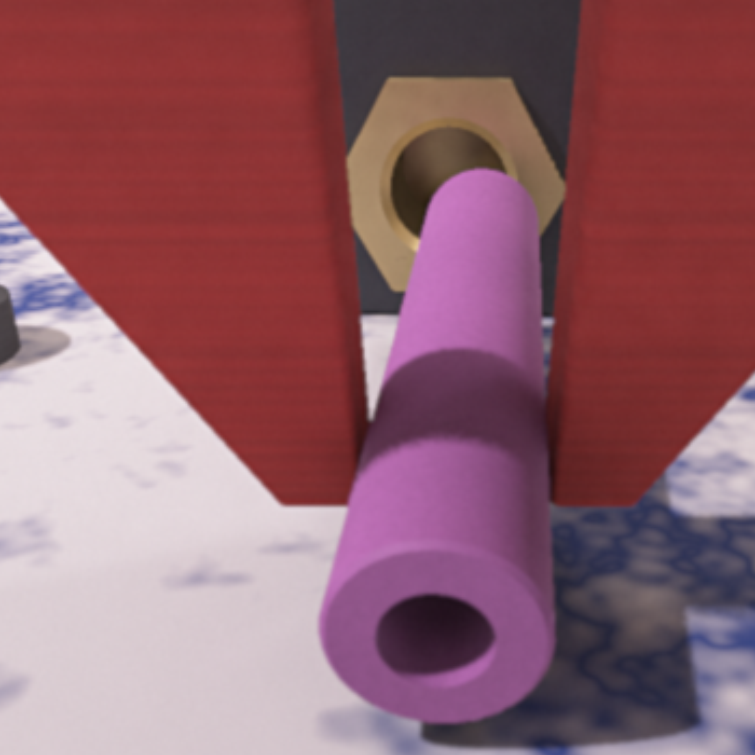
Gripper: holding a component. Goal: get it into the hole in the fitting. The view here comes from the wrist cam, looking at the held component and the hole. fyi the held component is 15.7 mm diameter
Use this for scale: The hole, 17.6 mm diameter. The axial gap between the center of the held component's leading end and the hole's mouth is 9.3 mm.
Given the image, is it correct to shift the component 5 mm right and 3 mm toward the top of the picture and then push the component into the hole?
No. That move goes the wrong way. Swing the component's tail end 4° toward the top of the picture, pivoting on its tip. Move the component 5 mm left and 3 mm toward the top of the picture. Then guide it straight in.

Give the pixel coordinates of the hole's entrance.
[448, 191]

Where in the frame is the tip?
[482, 226]

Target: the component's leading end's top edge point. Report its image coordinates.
[482, 169]

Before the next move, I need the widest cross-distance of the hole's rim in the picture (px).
123 px

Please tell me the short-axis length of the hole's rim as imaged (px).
119 px

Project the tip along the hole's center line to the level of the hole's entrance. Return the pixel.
[483, 212]

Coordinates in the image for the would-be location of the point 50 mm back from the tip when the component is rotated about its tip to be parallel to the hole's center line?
[473, 346]

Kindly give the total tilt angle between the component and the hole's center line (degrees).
5°
